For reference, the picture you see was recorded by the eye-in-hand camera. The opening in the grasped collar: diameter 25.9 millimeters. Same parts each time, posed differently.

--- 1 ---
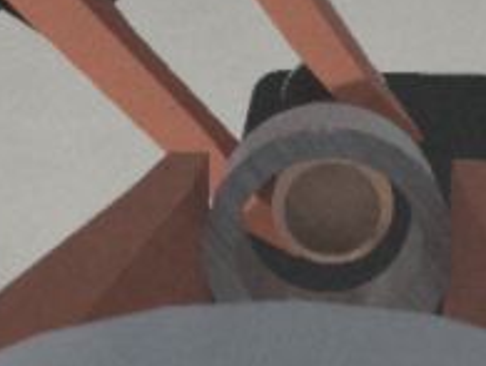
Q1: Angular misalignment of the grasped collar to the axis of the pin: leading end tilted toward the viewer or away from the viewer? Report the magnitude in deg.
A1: 2° away

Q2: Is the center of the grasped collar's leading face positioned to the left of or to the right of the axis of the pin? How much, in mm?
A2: 1 mm left

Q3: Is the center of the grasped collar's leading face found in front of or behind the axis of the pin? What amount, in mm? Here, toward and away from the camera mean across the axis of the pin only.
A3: 1 mm in front

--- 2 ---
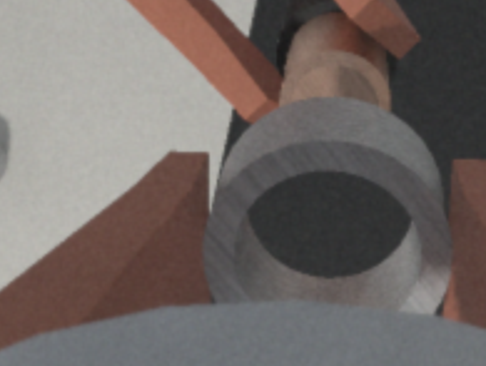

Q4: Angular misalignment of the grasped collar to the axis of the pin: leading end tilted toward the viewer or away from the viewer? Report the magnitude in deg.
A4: 0°

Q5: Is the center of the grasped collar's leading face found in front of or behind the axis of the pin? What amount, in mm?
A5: 6 mm behind

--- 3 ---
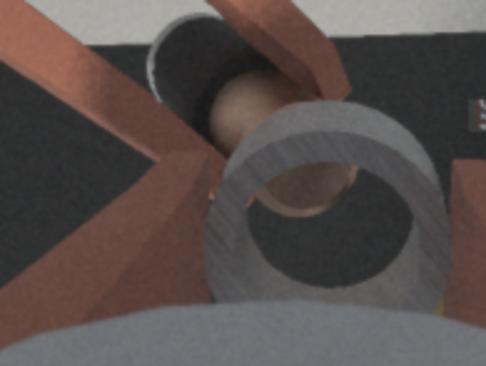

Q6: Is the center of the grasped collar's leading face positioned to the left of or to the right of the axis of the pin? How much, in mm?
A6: 0 mm

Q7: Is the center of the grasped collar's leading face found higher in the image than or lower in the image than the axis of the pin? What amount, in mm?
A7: 4 mm lower

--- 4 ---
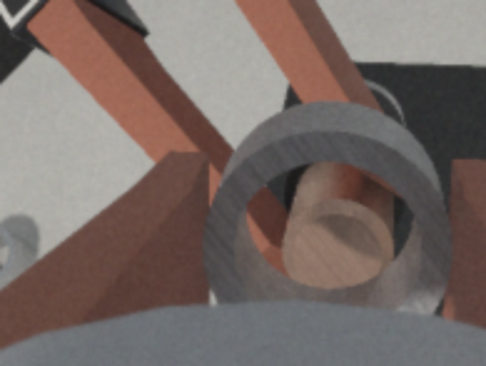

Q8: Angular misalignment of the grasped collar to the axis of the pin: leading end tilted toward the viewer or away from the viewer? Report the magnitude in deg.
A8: 2° away

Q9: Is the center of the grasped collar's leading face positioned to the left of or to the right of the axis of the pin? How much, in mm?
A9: 2 mm left

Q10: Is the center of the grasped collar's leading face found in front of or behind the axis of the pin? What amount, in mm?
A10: 15 mm in front

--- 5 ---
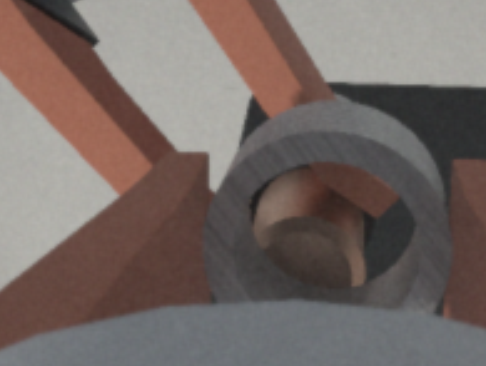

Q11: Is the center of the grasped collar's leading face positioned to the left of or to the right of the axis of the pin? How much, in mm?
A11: 4 mm right

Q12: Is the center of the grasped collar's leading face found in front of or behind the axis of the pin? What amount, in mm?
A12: 12 mm in front

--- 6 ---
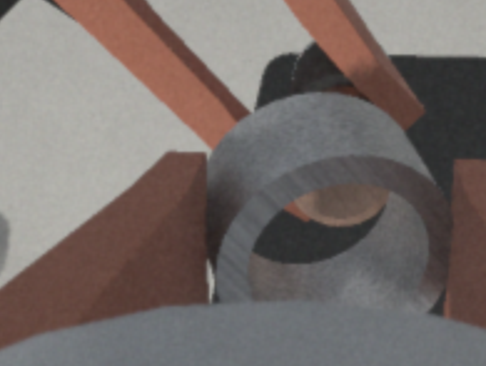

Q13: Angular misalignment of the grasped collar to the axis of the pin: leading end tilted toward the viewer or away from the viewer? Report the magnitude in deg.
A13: 14° toward

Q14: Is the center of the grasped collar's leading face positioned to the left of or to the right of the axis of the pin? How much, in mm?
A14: 5 mm left

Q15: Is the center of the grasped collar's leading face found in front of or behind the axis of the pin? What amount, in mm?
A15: 3 mm in front

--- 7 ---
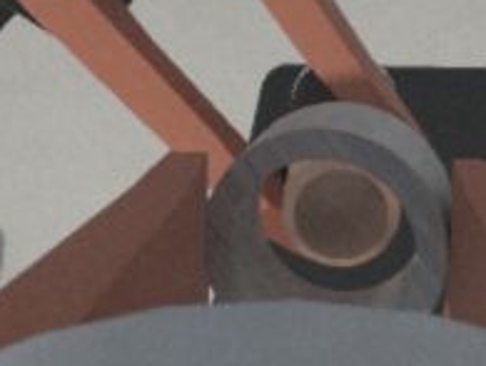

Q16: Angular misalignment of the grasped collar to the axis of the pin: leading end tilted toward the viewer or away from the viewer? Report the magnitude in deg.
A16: 1° away

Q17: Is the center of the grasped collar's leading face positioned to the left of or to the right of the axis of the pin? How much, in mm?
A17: 0 mm

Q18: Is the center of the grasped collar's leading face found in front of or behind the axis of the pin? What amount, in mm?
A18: 4 mm in front

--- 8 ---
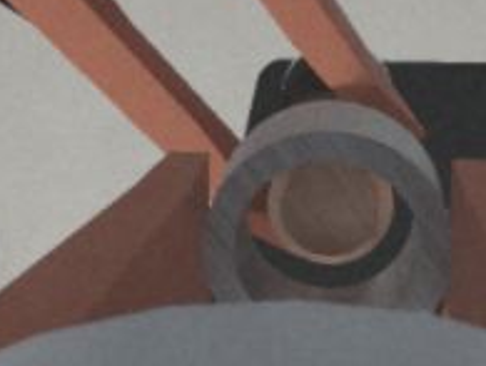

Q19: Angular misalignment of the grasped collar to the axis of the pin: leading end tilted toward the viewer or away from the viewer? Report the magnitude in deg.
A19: 0°

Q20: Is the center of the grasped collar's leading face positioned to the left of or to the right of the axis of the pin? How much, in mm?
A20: 0 mm

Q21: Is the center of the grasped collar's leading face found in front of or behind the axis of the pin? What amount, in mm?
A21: 0 mm
